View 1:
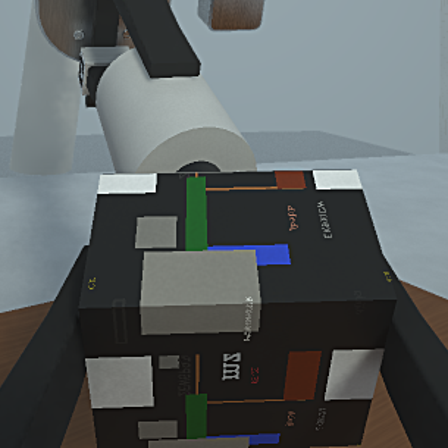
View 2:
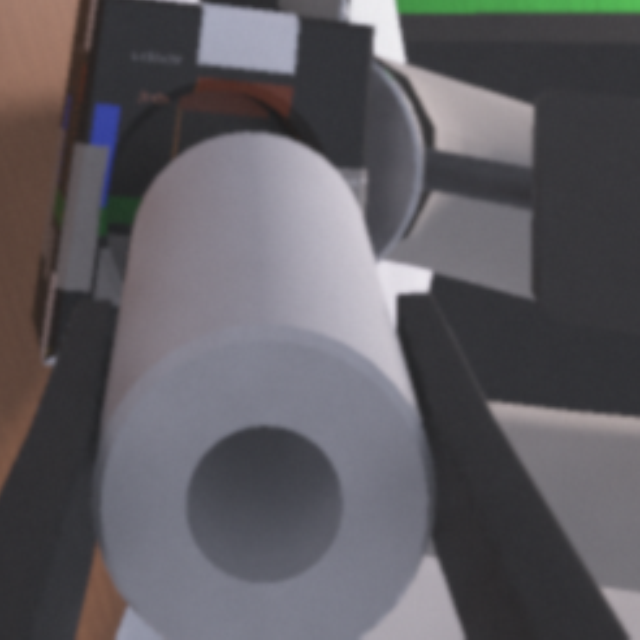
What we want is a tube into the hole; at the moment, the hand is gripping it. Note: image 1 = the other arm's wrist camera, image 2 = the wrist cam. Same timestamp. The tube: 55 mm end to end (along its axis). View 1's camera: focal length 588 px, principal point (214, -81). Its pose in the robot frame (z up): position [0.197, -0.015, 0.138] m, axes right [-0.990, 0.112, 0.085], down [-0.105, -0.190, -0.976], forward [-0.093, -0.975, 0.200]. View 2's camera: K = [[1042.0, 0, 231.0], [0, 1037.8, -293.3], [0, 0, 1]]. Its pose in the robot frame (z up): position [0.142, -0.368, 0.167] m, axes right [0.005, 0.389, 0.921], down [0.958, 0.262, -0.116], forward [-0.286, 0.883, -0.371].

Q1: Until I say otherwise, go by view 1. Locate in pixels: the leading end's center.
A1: (194, 188)

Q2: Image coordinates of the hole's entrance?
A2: (208, 244)

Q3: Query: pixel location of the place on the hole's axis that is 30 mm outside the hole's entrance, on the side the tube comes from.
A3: (205, 153)

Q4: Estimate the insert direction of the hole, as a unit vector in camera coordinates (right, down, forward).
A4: [0.04, 0.44, -0.90]

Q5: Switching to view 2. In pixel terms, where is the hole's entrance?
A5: (219, 209)

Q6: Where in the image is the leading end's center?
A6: (249, 250)

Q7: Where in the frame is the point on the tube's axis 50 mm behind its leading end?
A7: (262, 471)

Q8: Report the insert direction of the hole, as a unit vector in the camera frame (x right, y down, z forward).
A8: [-0.24, 0.28, 0.93]

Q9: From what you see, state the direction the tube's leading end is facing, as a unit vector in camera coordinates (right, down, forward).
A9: [-0.01, 0.01, 1.00]

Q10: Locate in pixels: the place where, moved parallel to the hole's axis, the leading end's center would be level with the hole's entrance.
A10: (225, 232)

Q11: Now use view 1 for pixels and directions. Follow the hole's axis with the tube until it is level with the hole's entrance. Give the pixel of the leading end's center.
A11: (194, 240)

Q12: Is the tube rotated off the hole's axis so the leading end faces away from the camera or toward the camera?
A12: toward

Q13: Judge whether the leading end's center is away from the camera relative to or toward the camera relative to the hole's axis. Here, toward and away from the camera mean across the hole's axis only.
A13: toward
